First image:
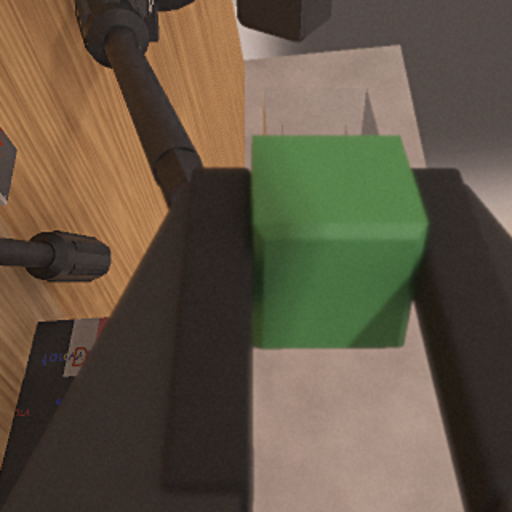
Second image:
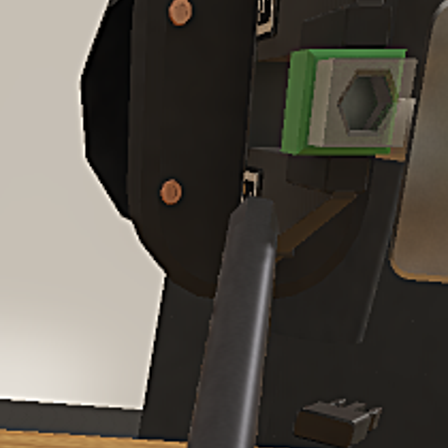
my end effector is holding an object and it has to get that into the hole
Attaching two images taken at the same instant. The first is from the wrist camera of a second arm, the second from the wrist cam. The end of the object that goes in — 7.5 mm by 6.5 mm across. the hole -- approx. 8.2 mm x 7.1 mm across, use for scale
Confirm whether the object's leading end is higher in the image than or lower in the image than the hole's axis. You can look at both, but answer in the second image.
lower
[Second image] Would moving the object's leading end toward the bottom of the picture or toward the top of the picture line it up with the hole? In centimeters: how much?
up, 1.46 cm
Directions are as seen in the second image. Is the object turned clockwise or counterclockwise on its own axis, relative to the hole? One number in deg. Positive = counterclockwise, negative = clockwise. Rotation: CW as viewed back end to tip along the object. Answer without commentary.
-9
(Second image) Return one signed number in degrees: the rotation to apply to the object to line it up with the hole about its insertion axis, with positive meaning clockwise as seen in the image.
-9
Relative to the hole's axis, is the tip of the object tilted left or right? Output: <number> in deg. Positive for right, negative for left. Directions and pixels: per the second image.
12
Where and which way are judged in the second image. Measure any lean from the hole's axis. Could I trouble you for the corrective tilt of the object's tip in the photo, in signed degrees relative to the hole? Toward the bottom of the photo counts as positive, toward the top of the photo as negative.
+16°
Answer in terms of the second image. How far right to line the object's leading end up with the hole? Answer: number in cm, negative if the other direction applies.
1.73
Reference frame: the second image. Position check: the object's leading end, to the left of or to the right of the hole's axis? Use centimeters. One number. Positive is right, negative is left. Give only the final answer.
-1.73
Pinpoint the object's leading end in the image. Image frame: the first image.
(192, 201)
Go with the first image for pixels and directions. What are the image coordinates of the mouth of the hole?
(312, 134)
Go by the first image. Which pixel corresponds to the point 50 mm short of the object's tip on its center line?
(138, 83)
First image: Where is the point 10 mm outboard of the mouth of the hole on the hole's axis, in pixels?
(305, 87)
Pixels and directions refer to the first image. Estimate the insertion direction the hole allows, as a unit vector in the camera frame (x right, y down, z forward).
[0.02, 0.56, -0.83]
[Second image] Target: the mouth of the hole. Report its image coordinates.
(368, 103)
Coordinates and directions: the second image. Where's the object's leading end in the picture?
(254, 219)
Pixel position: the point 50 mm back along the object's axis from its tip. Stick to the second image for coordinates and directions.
(229, 388)
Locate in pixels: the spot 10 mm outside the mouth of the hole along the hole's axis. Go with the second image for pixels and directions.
(388, 103)
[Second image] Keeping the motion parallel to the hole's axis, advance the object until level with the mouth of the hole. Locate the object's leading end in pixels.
(245, 213)
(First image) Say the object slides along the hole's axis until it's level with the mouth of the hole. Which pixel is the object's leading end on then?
(188, 245)
